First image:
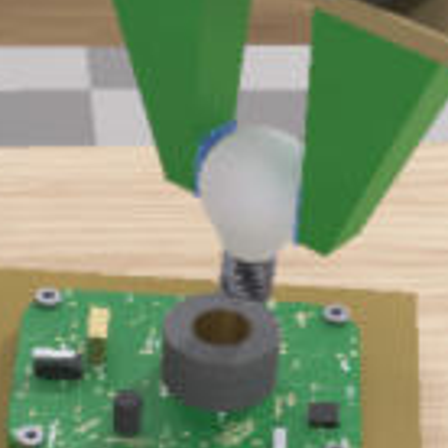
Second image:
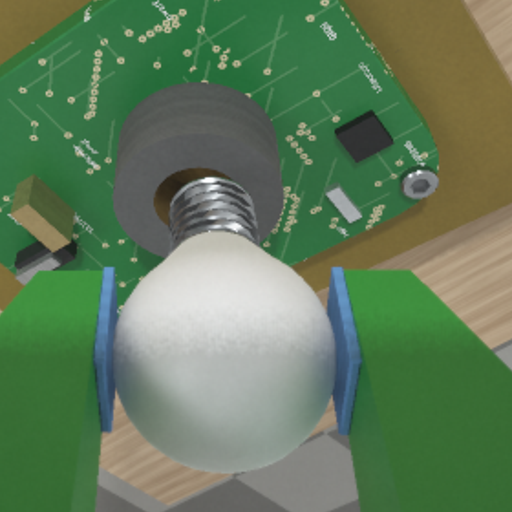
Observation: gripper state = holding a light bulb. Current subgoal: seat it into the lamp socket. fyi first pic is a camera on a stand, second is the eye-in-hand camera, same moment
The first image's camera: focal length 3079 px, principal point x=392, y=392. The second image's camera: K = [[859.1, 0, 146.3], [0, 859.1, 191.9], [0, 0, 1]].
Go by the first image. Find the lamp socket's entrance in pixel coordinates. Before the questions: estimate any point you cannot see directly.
x=222, y=327
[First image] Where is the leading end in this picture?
x=245, y=291
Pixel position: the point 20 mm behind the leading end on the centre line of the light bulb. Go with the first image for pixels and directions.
x=255, y=214
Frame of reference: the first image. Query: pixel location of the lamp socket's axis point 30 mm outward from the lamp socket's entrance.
x=228, y=213
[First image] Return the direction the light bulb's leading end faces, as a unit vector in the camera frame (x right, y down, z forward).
[-0.14, 0.80, 0.59]
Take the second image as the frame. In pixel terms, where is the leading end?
x=211, y=209
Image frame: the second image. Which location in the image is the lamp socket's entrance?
x=197, y=202
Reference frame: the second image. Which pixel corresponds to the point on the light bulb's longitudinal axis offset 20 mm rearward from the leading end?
x=219, y=312
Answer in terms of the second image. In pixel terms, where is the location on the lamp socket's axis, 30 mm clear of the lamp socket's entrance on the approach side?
x=200, y=363
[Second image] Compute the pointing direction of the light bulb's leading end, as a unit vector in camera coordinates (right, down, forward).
[0.01, -0.60, 0.80]
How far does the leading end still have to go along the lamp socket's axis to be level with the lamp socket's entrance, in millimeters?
7.5 mm
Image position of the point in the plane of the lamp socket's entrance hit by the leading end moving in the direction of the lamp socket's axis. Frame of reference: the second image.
x=210, y=174
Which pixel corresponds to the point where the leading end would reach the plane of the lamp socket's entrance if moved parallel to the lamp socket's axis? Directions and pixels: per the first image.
x=243, y=319
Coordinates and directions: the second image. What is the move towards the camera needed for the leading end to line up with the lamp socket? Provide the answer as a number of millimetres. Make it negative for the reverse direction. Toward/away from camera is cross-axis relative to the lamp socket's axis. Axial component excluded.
-5.2
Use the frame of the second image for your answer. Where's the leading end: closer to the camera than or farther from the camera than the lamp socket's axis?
closer
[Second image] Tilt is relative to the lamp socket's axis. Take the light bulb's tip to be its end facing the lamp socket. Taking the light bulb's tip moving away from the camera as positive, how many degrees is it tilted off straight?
3°
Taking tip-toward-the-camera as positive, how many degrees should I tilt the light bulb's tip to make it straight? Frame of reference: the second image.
3 degrees
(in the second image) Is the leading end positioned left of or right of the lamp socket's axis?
right
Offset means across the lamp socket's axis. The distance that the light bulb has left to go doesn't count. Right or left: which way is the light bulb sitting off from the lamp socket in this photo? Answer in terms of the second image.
right
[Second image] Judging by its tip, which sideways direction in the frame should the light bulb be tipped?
Right
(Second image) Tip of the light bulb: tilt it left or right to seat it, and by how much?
Right by 2°
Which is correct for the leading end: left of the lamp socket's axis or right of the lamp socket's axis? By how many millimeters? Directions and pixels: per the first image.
4.5 mm right
